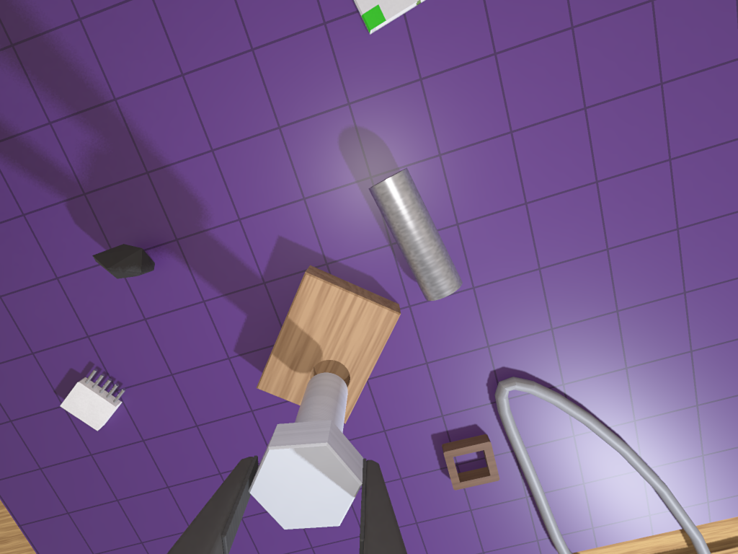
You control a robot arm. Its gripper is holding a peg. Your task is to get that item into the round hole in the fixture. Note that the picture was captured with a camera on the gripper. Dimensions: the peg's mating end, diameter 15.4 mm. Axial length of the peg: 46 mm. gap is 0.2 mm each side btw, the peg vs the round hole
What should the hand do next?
It's lined up and straight, so push it straight in.
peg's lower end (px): [326, 391]
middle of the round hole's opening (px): [330, 378]
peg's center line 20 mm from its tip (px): [319, 425]
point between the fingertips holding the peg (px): [310, 465]
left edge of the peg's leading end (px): [306, 387]
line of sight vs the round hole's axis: 30°
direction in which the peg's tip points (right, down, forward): [0.02, -0.25, 0.97]
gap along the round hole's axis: 10 mm
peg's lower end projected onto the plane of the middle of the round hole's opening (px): [329, 377]
